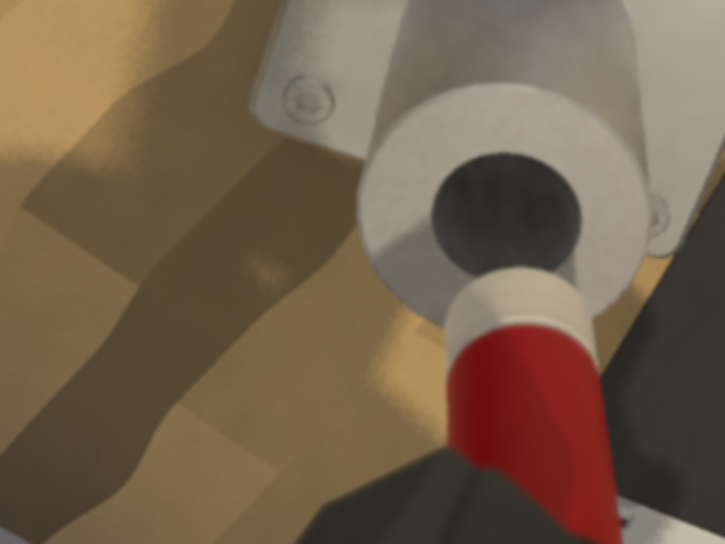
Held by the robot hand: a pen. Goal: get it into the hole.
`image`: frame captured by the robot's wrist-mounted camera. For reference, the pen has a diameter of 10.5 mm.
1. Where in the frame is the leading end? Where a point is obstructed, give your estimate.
[518, 322]

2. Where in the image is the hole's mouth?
[507, 219]

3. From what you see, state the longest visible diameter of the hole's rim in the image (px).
151 px

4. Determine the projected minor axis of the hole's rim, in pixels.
131 px

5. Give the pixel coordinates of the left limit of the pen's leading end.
[459, 320]

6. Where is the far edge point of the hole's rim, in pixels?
[503, 284]

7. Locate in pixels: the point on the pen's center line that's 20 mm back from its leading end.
[531, 482]

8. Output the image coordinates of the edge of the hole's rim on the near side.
[511, 152]

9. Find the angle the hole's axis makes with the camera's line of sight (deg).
25 degrees

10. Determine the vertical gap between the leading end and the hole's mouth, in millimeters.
23 mm

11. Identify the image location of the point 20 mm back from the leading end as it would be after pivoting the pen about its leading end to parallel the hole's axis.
[511, 465]

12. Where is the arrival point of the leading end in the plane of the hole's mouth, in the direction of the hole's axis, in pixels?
[525, 195]

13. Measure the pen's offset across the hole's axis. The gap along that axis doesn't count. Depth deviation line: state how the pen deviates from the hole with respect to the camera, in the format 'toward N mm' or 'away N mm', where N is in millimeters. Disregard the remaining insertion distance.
toward 2 mm

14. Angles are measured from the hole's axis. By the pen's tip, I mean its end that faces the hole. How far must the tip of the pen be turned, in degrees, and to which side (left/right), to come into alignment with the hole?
4 degrees, right

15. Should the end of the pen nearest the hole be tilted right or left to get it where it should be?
right

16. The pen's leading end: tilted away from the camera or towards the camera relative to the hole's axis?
Towards

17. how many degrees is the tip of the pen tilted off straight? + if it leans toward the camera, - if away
+4°

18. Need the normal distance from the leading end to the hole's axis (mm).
3 mm
